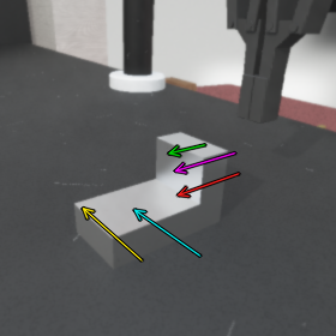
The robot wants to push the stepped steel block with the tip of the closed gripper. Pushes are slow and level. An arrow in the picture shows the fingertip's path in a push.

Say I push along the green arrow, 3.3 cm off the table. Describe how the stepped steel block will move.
It slides, and turns counterclockwise by about 10° (seen from above).
